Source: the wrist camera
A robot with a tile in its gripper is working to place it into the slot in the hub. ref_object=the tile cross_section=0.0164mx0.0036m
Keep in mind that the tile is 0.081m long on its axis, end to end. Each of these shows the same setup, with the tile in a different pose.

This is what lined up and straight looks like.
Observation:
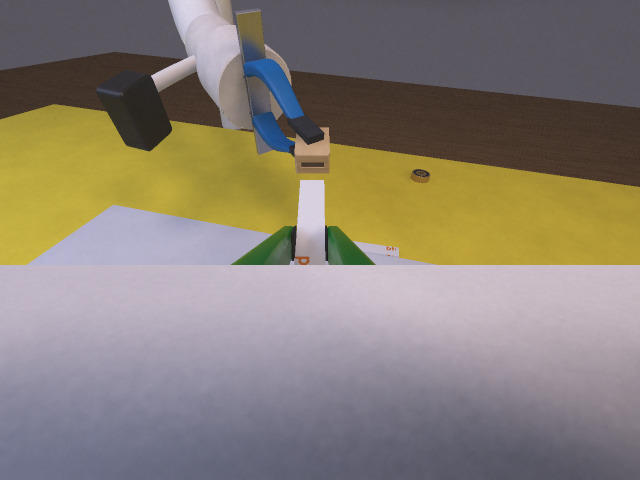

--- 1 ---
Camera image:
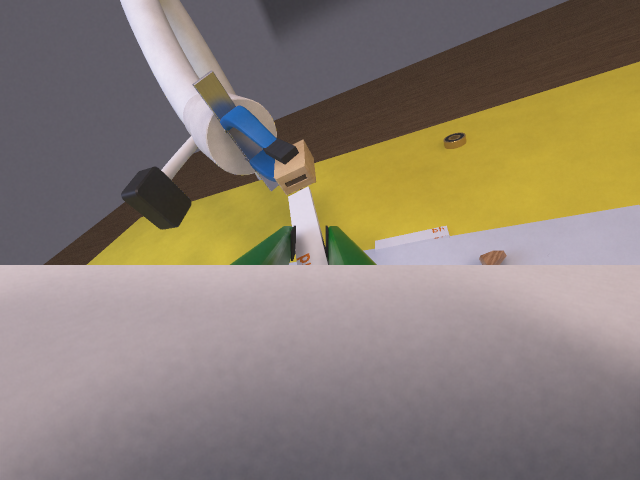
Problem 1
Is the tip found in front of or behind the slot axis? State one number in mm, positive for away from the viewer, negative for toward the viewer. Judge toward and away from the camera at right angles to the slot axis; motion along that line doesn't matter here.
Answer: 4.1

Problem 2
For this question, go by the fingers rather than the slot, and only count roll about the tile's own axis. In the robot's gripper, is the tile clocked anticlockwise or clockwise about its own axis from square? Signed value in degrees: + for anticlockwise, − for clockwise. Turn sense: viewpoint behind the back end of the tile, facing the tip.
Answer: 25.4

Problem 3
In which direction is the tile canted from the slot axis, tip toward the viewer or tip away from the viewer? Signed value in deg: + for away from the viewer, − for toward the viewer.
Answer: 5.8

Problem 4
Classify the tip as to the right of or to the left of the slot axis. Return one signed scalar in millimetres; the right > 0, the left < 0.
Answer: 2.2

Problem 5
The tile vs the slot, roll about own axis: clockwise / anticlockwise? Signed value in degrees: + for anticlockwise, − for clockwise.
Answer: -0.8
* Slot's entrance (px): (295, 181)
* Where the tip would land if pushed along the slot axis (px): (299, 185)

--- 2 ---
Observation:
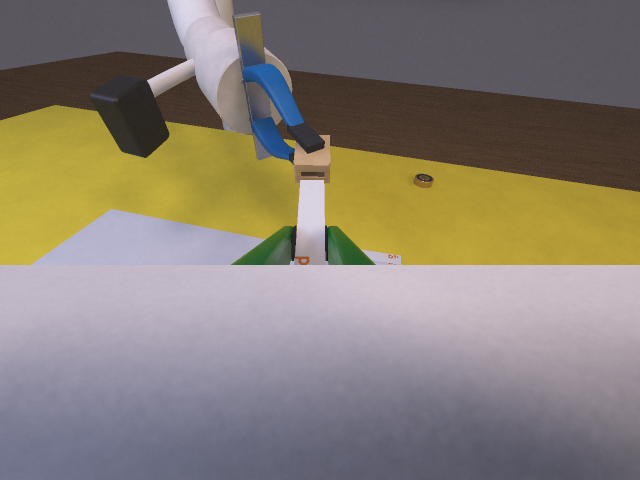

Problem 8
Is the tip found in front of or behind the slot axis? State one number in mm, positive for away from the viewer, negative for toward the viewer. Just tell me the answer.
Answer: 0.0

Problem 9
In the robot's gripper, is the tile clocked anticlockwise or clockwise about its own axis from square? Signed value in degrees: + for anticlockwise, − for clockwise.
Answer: 0.0

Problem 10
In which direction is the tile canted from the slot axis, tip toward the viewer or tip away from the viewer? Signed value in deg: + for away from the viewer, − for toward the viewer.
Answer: 0.0

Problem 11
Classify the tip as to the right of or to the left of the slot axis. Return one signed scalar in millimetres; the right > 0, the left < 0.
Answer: 0.0

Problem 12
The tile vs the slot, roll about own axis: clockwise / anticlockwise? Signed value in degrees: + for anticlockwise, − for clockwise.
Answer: 0.0
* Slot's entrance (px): (312, 174)
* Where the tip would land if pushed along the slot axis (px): (312, 174)

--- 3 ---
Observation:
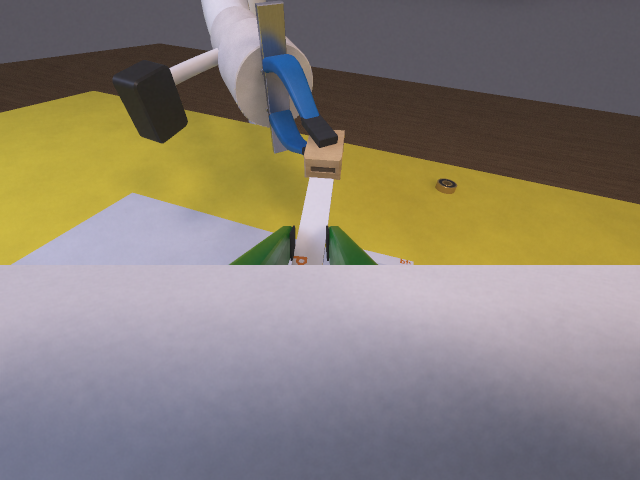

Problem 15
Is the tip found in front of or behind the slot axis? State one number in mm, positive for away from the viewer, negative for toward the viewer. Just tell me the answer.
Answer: 4.2

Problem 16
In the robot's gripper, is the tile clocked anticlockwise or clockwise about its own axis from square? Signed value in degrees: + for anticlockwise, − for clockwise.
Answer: 0.3

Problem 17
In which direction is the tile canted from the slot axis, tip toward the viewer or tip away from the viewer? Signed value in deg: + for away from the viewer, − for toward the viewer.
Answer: -2.1

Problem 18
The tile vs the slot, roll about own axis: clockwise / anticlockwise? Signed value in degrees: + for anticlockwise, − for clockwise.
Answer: 0.0
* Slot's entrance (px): (322, 170)
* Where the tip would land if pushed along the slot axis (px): (322, 174)

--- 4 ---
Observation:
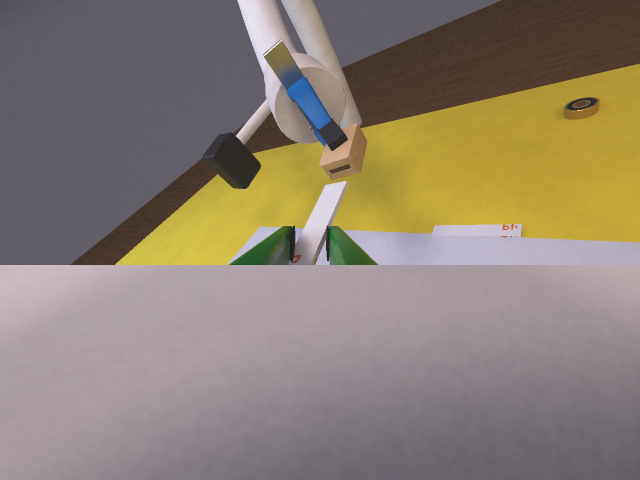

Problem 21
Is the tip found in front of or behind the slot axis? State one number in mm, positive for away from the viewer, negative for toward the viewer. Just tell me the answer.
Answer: -2.6

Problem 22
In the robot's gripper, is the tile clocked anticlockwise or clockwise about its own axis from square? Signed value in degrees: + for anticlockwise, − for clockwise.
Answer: 26.0

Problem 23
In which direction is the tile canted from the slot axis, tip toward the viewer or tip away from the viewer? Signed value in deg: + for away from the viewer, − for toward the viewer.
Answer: 6.4

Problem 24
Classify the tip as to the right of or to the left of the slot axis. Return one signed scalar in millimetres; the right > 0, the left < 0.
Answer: 0.8

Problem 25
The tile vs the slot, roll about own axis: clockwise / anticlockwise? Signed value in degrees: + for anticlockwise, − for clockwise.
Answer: -5.0
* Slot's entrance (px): (340, 169)
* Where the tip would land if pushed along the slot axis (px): (341, 167)

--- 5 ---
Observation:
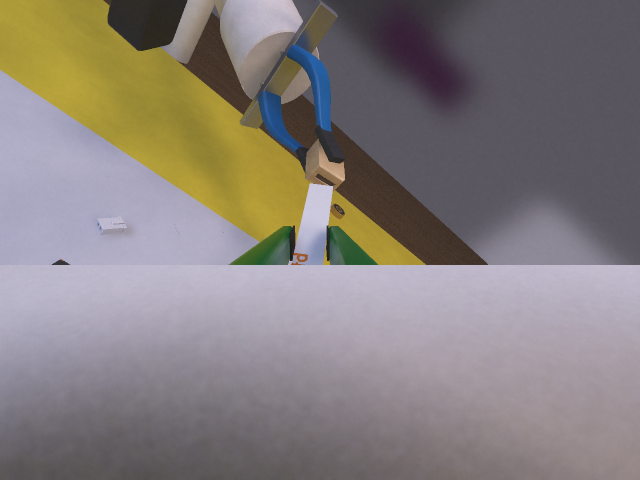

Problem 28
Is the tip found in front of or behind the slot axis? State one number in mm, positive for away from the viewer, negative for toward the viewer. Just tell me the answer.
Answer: -10.3

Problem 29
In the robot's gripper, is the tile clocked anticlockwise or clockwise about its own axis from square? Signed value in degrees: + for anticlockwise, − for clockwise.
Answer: -4.1

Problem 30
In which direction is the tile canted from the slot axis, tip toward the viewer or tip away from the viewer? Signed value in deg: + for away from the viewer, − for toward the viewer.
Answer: 4.7

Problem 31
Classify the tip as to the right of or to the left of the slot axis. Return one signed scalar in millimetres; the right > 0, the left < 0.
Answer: -2.8

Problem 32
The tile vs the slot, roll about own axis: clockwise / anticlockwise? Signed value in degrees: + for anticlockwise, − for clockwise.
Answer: 33.3
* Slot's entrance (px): (325, 180)
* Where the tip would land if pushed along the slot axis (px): (321, 169)

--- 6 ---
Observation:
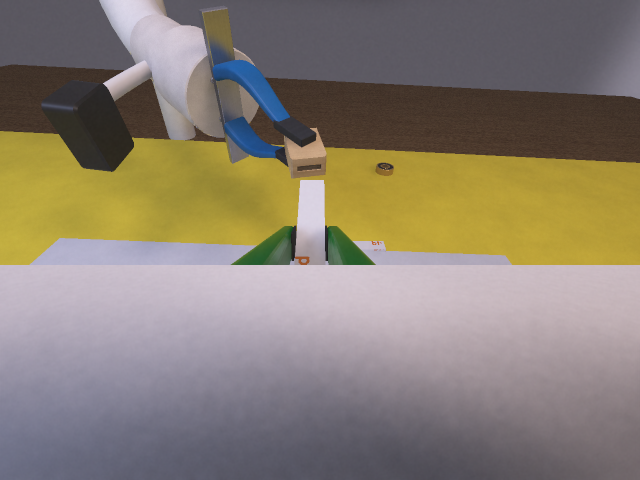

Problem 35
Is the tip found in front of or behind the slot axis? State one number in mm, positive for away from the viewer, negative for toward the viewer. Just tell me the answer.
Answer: 4.3

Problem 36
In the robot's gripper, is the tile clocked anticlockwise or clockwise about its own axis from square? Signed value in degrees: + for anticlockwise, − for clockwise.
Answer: 0.0

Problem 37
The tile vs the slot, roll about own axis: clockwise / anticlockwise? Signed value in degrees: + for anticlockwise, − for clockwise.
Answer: 1.6
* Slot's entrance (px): (309, 168)
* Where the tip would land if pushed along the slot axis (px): (309, 173)

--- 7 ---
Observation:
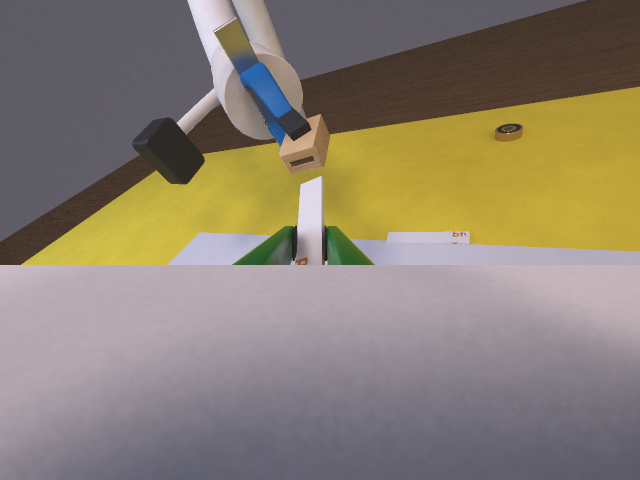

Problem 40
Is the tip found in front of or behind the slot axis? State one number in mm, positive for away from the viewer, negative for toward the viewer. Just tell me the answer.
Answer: 13.4

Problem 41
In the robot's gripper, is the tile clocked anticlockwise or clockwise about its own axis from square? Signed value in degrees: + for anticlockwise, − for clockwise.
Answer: 27.3

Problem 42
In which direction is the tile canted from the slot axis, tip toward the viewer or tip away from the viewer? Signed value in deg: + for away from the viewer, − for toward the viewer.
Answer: 3.9

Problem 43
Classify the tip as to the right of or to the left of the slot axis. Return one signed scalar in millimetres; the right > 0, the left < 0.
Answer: 9.6

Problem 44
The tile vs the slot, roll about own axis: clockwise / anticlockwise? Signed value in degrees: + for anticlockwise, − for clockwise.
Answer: 4.6
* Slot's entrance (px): (302, 161)
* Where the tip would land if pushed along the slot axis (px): (312, 180)
